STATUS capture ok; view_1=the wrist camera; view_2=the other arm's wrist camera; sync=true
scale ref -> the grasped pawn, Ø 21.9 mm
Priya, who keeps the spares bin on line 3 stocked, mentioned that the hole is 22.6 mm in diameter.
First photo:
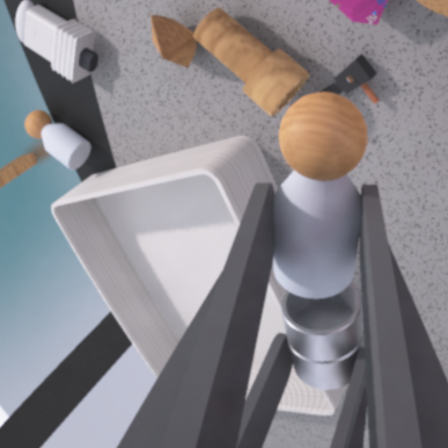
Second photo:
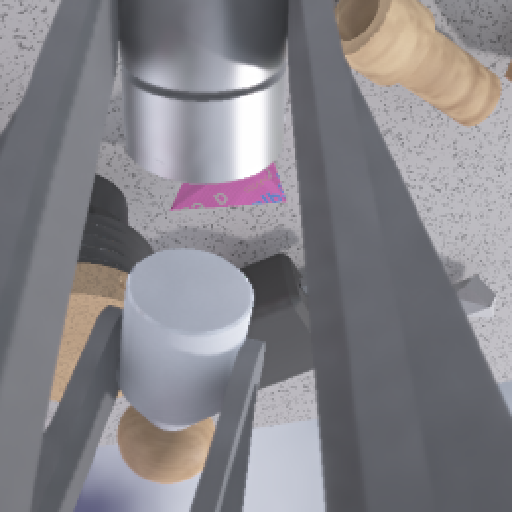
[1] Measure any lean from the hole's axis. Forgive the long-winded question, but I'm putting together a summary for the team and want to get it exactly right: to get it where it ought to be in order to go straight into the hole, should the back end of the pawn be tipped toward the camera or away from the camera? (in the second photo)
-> Toward
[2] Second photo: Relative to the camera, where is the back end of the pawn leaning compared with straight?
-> Away from the camera
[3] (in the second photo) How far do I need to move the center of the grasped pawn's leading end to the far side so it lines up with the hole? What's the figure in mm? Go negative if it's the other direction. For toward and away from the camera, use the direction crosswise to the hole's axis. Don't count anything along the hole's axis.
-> +8.4
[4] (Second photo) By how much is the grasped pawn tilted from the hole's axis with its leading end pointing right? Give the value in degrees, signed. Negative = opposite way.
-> +8
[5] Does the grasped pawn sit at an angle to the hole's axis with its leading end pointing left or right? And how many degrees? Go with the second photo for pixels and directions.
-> Right, 8°
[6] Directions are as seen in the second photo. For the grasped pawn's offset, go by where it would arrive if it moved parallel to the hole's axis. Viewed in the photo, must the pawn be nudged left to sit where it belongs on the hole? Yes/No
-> No
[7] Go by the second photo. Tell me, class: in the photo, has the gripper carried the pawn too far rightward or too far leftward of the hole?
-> It has carried it too far leftward.
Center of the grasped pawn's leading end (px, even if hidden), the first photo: (313, 269)
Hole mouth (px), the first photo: (321, 301)
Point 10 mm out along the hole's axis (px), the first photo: (318, 280)
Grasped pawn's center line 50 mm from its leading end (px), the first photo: (325, 106)
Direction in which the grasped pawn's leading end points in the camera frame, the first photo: [-0.06, 0.77, 0.63]
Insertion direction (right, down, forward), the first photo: [0.08, 0.77, 0.63]
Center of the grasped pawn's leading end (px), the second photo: (190, 288)
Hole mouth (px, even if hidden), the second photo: (204, 141)
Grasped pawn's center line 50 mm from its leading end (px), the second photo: (162, 458)
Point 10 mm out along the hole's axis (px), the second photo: (204, 191)
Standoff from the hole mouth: 24.5 mm
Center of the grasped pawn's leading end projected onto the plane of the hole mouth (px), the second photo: (188, 169)
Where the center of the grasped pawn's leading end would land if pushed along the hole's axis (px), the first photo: (321, 323)
